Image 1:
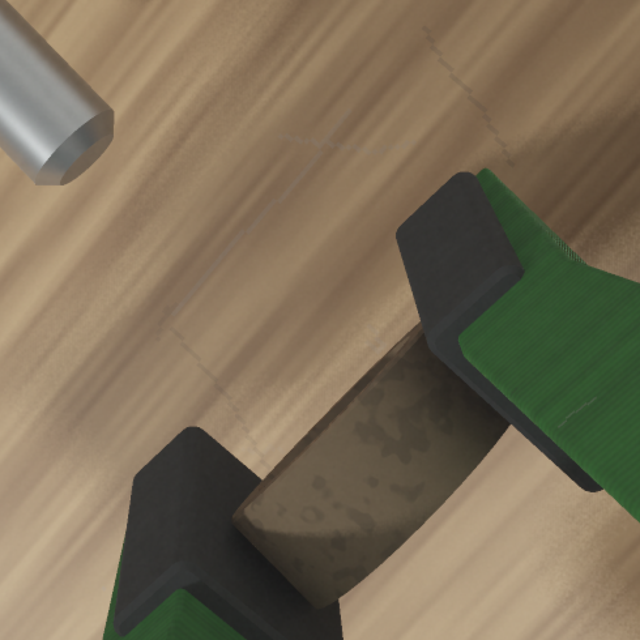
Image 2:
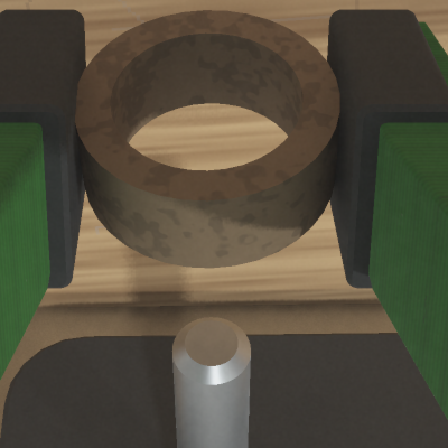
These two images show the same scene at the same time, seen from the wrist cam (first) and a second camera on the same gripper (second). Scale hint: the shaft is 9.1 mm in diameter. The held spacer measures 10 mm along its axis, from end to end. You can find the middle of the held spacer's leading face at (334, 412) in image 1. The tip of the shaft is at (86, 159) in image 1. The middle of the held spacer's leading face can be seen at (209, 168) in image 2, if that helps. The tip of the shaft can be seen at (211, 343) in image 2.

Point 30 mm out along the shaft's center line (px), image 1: (337, 419)
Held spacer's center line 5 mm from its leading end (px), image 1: (377, 456)
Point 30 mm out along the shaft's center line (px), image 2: (209, 169)
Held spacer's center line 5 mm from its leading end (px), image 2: (207, 133)
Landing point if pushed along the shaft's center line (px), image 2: (211, 338)
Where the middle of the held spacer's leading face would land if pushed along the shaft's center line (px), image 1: (89, 159)
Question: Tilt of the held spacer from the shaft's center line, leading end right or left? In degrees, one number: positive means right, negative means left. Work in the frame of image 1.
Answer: -1
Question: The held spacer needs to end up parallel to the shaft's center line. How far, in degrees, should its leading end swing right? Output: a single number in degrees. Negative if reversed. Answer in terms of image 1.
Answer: 1
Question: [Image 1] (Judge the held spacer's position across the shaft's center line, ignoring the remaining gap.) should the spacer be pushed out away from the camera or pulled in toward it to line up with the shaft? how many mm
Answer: pulled in toward the camera, 0.6 mm
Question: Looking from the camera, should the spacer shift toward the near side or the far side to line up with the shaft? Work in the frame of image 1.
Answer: Near side
